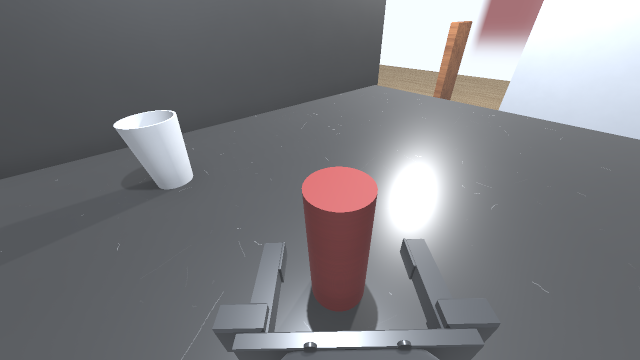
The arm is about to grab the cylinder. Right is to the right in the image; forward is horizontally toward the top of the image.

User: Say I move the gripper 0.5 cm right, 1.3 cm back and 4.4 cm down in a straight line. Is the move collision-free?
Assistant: Yes.
